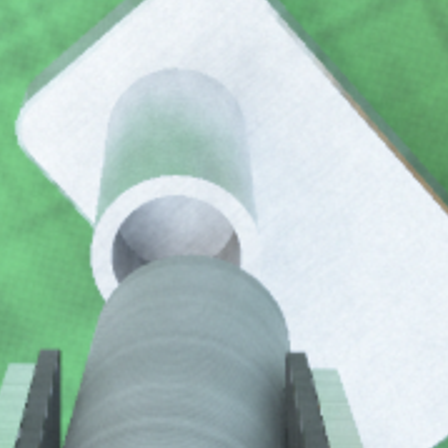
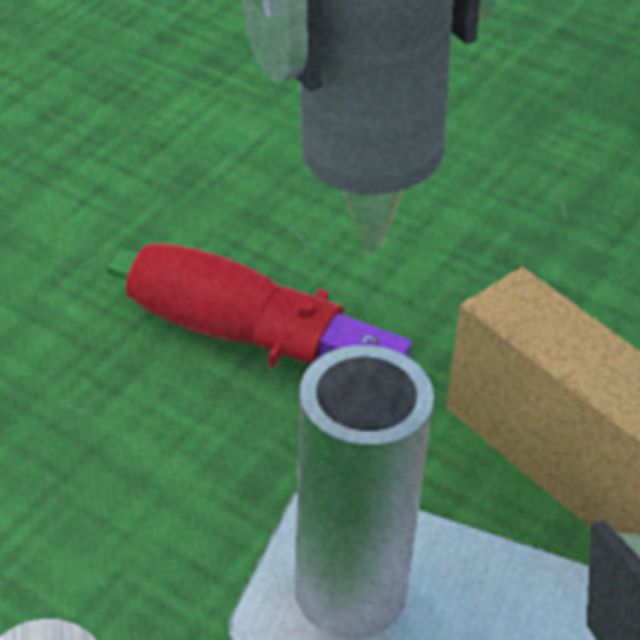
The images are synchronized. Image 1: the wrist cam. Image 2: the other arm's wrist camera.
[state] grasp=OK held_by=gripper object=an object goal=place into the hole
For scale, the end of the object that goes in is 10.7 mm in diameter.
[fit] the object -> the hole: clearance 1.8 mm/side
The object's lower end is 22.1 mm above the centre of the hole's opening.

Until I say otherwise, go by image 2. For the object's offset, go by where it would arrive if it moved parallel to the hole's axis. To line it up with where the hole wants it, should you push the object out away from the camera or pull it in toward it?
Pull in
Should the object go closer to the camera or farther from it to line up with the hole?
Closer
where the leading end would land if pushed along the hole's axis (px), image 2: [363, 362]
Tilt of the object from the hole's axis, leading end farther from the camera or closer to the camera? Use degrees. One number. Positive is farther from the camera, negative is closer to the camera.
2
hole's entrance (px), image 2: [366, 393]
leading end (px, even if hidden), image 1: [202, 279]
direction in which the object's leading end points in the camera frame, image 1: [0.10, -0.28, 0.95]
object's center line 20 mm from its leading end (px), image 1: [190, 357]
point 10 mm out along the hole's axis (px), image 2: [370, 344]
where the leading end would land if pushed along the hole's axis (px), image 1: [199, 210]
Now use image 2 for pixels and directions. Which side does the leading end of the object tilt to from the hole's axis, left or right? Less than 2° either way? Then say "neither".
right
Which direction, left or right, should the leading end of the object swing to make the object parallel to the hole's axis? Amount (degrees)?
3° left
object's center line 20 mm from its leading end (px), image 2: [373, 131]
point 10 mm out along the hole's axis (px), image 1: [176, 288]
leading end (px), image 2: [372, 248]
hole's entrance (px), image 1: [176, 257]
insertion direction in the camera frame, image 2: [0.03, 0.68, 0.73]
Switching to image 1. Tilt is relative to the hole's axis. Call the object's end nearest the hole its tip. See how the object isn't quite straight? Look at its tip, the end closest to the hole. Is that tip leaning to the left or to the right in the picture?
Right
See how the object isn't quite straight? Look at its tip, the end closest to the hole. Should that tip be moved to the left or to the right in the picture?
Left
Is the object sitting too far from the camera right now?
No
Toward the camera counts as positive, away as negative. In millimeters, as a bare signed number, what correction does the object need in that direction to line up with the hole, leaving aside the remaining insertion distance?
-5.4
